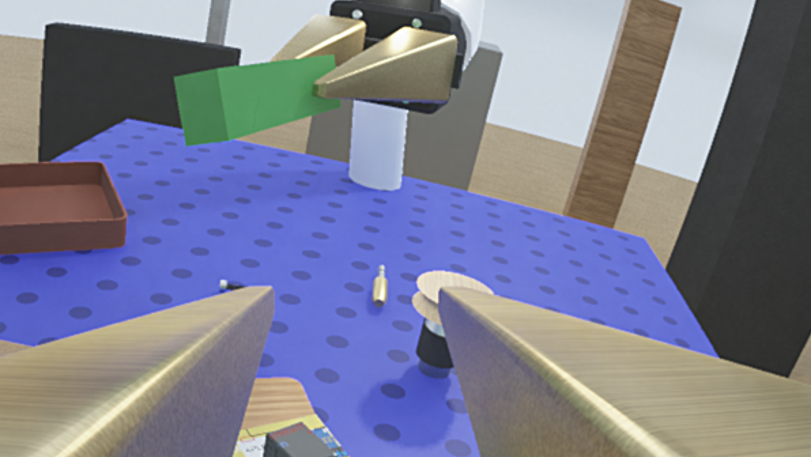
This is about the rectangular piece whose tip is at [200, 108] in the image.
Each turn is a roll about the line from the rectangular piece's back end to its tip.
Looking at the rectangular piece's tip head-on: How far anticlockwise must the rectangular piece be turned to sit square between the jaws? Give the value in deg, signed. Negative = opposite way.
-16
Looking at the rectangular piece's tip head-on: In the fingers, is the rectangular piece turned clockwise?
no
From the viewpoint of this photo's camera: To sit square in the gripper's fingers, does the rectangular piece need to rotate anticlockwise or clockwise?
clockwise
